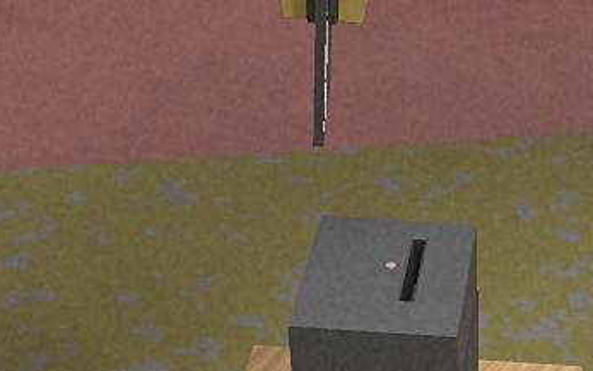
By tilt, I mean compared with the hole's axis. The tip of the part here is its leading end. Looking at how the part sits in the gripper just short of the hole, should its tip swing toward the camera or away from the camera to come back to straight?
Its tip should swing 2° toward the camera.
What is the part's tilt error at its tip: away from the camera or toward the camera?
The tip is off by 2° away from the camera.
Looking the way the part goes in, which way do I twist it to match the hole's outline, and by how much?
Clockwise, 6°
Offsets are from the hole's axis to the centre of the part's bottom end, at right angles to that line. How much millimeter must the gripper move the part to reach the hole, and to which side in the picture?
18 mm to the right
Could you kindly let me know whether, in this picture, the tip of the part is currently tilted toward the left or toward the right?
The tip is tilted toward the left.
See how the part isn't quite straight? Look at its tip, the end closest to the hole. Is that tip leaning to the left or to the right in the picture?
Left
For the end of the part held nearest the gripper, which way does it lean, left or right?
right
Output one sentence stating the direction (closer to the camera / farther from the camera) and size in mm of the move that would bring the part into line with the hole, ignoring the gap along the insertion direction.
Move it 5 mm farther from the camera.
